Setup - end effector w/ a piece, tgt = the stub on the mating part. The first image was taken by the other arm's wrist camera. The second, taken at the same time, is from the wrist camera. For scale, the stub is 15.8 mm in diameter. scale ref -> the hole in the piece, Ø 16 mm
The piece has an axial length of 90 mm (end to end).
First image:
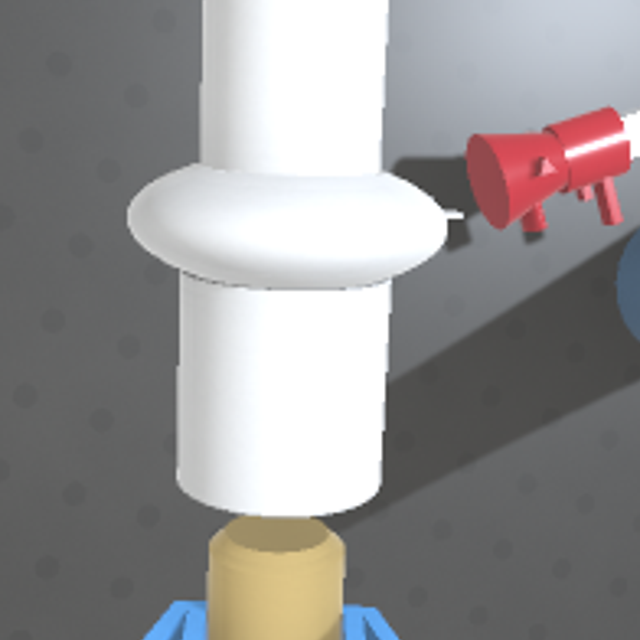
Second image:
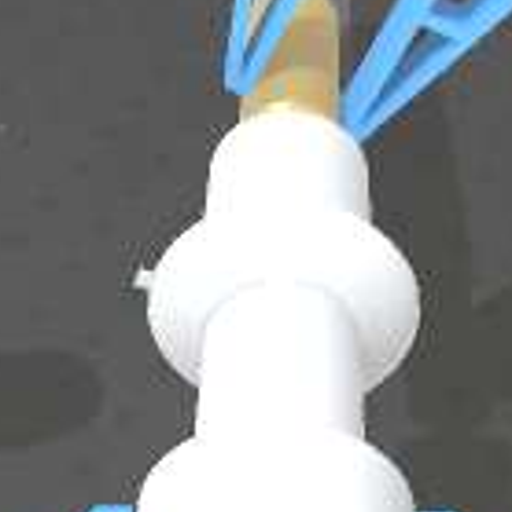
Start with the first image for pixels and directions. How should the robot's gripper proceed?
It's lined up and straight, so guide it straight on.
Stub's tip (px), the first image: [277, 531]
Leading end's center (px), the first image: [278, 480]
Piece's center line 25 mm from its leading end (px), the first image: [286, 263]
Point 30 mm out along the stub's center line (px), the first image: [284, 274]
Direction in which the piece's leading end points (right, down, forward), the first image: [-0.04, 0.98, 0.21]
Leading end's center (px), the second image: [289, 175]
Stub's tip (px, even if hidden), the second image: [289, 151]
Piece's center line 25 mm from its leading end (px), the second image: [285, 286]
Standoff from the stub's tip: 6.2 mm
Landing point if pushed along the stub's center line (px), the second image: [289, 151]
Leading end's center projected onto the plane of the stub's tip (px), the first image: [277, 531]
